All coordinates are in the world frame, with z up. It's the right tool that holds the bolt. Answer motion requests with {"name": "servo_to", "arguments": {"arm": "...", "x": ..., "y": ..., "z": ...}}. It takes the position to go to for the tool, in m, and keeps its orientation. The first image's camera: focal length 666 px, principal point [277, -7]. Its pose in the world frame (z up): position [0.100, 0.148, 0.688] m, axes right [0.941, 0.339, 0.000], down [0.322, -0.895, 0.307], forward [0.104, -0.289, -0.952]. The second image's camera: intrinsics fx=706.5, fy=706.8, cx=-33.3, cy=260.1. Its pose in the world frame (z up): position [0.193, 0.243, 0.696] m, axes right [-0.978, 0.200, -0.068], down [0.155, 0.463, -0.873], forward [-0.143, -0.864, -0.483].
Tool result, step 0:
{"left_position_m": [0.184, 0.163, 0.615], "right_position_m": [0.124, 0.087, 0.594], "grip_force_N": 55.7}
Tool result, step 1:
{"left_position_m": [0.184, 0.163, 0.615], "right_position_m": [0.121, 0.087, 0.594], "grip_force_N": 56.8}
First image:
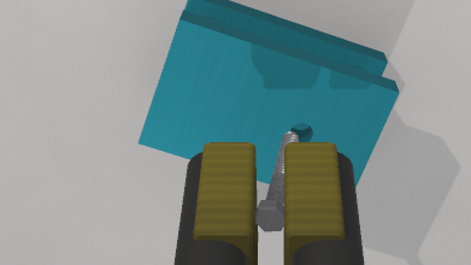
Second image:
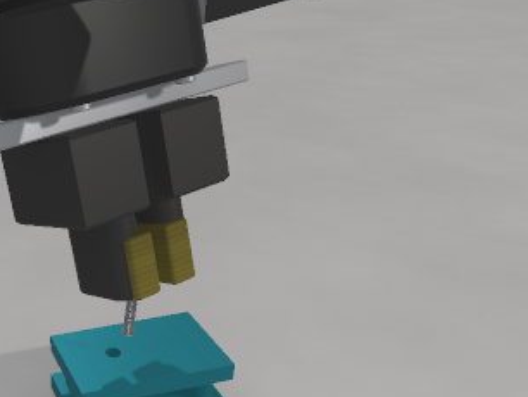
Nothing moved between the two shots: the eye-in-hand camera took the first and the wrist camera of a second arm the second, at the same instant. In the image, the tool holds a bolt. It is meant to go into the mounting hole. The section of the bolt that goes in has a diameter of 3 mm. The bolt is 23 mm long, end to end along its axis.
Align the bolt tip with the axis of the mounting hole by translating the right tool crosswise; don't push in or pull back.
{"name": "servo_to", "arguments": {"arm": "right", "x": 0.124, "y": 0.085, "z": 0.594}}
